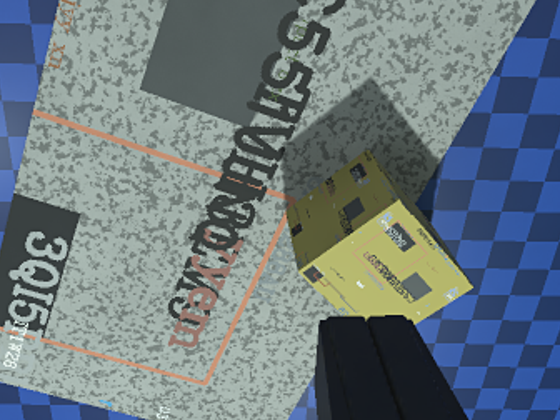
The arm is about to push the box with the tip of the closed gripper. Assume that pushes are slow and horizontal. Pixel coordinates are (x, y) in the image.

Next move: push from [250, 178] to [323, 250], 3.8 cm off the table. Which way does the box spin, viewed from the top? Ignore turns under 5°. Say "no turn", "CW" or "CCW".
CCW
